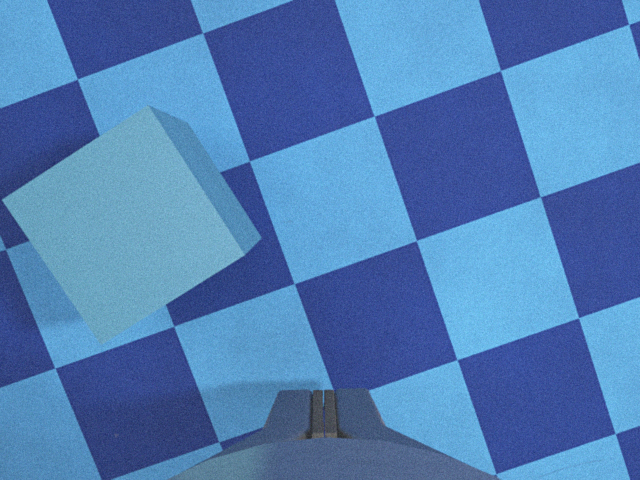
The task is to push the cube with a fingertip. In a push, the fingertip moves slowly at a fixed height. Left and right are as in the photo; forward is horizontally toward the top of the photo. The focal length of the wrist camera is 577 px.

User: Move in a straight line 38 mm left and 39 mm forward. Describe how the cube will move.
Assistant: It slides, and turns clockwise by about 30° (seen from above).

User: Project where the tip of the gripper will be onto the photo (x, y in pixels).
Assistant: [166, 271]
